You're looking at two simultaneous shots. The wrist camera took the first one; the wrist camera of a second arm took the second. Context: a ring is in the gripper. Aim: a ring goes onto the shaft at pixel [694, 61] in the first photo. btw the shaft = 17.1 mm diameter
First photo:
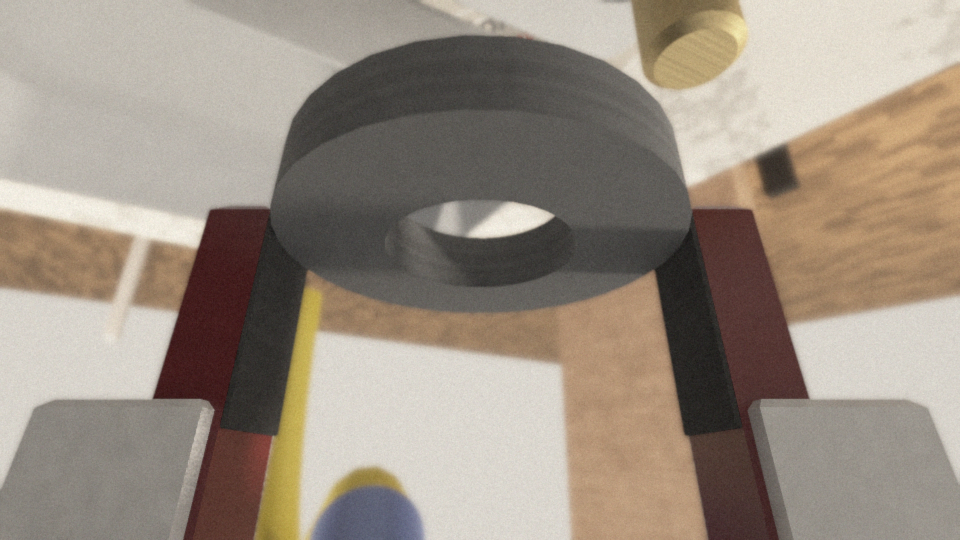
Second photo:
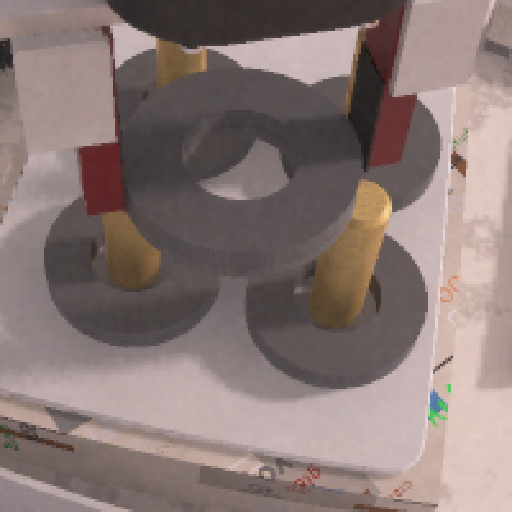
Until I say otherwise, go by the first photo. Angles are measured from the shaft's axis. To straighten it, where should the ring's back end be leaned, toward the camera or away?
It should be leaned away from the camera.

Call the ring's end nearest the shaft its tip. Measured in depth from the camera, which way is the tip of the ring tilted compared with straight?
Away from the camera

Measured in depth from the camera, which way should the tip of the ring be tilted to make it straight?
Toward the camera

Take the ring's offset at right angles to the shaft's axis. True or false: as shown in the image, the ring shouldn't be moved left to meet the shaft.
True

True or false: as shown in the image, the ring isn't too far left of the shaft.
False

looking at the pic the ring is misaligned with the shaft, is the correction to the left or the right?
to the right
